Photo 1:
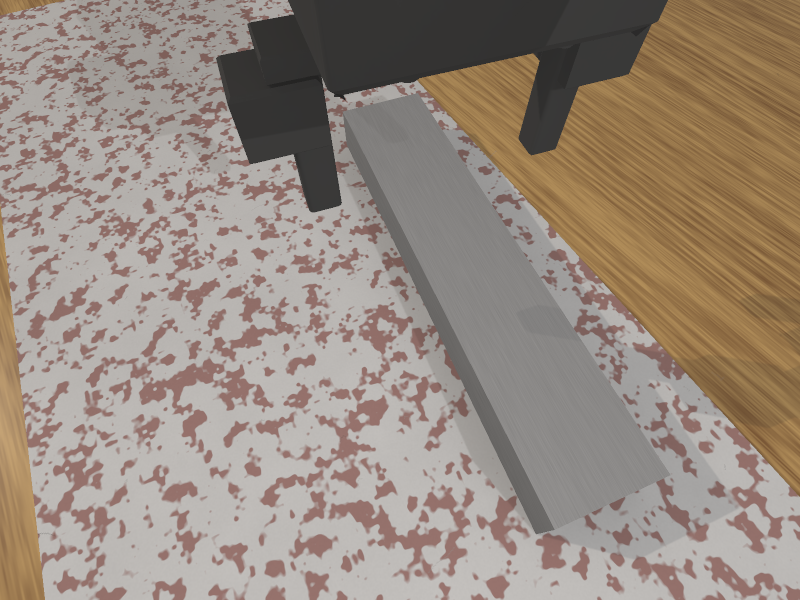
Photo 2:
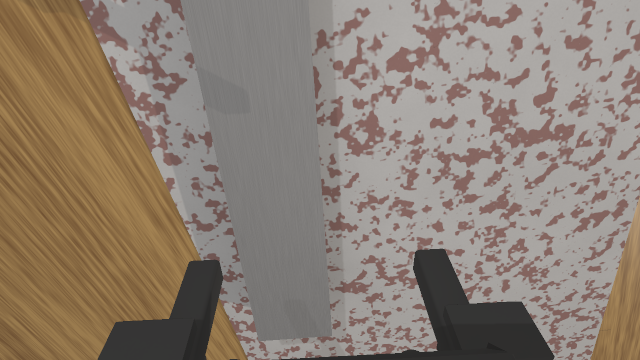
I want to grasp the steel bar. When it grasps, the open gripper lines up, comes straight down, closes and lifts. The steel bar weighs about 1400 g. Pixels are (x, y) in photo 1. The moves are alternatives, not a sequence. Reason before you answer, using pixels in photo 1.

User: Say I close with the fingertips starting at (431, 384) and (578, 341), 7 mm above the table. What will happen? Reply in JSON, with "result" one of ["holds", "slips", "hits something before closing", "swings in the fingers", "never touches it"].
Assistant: Way in: clear.
The fingers overlap it by 14 mm from their tips.
Width at the pads: 42 mm
Once gripped, the pads press on it head-on.
Weight: about 1400 g
Center of mass: (463, 264), 46 mm horizontally from the middle of where it's gripped
That's more twist than the pads can resist.
Answer: {"result": "swings in the fingers"}

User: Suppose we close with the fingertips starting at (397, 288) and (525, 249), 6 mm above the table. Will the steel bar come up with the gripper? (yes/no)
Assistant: Way in: clear.
The fingers overlap it by 16 mm from their tips.
Width at the pads: 41 mm
Once gripped, the pads press on it head-on.
Weight: about 1400 g
Center of mass: (463, 264), 1 mm horizontally from the middle of where it's gripped
The pads can hold that.
Answer: yes

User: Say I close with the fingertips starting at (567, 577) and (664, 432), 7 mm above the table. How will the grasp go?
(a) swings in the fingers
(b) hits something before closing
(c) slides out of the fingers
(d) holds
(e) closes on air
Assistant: Way in: clear.
The fingers overlap it by 14 mm from their tips.
They meet a corner or a slope.
That's too steep for friction to hold.
Answer: c

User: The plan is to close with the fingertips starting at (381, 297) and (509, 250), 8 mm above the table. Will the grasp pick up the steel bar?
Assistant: Way in: clear.
The fingers overlap it by 13 mm from their tips.
Width at the pads: 41 mm
Once gripped, the pads press on it head-on.
Weight: about 1400 g
Center of mass: (463, 264), 0 mm horizontally from the middle of where it's gripped
The pads can hold that.
Answer: Yes.
